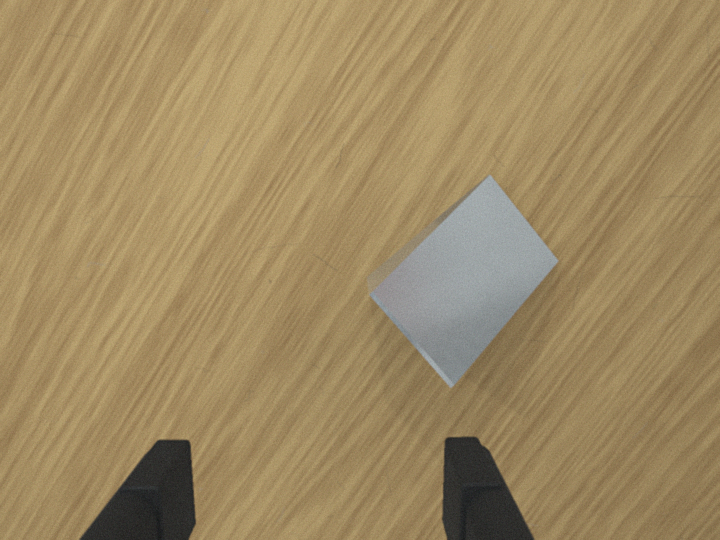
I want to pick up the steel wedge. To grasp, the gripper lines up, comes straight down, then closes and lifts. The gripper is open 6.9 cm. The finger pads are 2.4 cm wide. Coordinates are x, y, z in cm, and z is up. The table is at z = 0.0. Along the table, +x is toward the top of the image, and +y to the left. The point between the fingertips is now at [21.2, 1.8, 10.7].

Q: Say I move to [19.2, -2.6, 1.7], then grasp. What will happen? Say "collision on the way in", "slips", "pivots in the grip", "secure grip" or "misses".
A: misses

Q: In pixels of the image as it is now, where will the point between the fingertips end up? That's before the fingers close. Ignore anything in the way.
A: [425, 404]

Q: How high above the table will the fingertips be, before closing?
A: 1.7 cm
